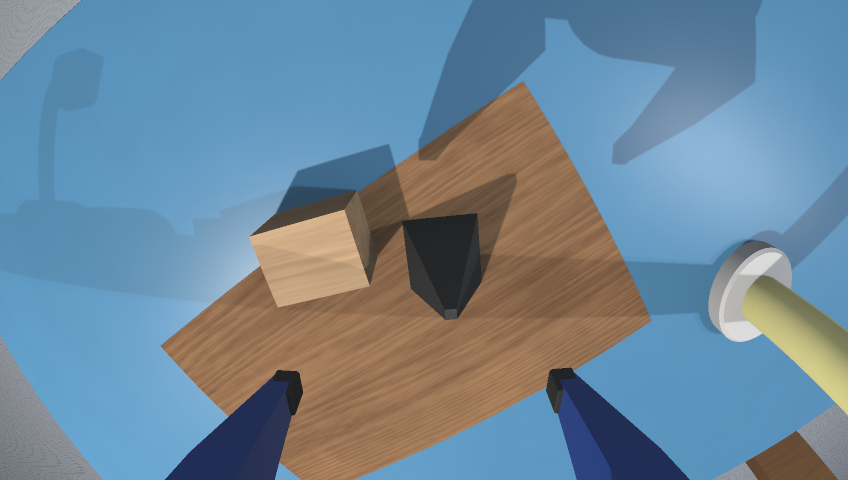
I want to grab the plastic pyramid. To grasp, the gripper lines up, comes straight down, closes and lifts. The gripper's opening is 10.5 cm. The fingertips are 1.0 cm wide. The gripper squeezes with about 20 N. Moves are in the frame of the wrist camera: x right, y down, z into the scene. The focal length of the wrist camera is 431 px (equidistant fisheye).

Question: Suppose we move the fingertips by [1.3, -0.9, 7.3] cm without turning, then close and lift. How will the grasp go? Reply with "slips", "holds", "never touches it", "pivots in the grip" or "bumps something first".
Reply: never touches it

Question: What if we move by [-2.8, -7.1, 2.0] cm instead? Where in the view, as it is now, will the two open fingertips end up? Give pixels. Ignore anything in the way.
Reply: [252, 217] and [478, 214]

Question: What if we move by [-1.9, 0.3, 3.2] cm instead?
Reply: [283, 365] and [491, 367]

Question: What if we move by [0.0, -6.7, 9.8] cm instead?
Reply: [341, 231] and [506, 229]

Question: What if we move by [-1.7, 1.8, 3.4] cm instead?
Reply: [290, 392] and [494, 394]

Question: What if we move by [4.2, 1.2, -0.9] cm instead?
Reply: [399, 420] and [640, 404]

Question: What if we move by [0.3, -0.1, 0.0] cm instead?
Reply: [307, 379] and [553, 377]

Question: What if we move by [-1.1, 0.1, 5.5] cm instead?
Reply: [310, 352] and [500, 352]

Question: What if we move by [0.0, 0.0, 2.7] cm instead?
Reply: [316, 365] and [532, 363]
